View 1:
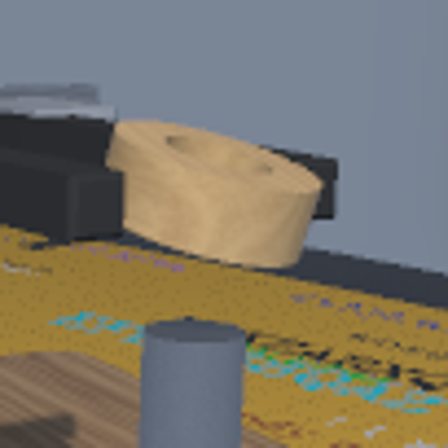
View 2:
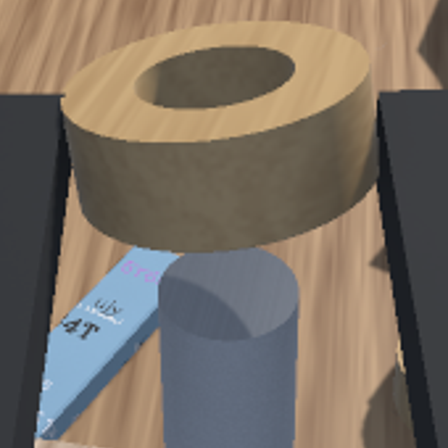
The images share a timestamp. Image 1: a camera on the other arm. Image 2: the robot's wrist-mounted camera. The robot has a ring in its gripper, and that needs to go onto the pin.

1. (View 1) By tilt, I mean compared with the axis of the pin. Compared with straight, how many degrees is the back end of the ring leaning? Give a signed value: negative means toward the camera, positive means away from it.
-5.2°
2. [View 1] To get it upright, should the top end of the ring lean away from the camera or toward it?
away
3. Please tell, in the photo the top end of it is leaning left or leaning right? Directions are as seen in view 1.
right
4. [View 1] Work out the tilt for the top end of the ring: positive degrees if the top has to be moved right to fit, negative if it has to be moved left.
-13.4°
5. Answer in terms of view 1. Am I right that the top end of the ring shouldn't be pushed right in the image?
Yes
